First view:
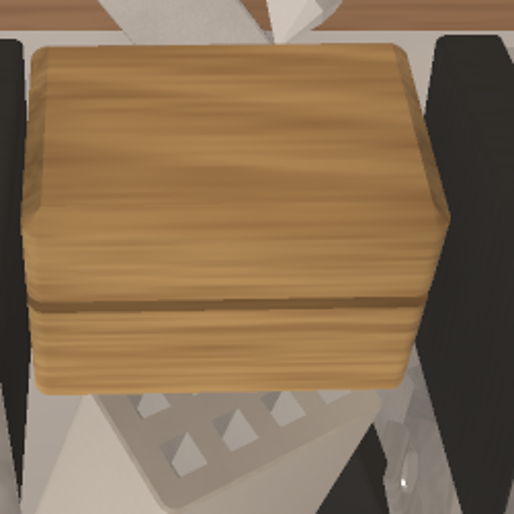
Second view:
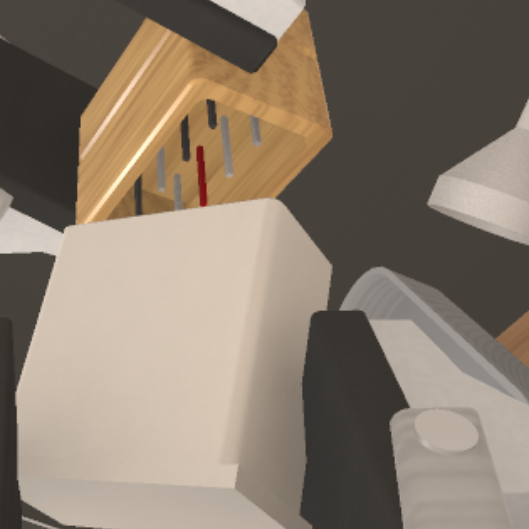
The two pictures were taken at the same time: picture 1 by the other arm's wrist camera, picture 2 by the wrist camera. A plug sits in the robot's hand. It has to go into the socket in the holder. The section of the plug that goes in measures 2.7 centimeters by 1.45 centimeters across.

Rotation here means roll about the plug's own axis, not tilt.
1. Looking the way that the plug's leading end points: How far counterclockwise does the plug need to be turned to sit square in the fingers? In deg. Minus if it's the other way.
-35
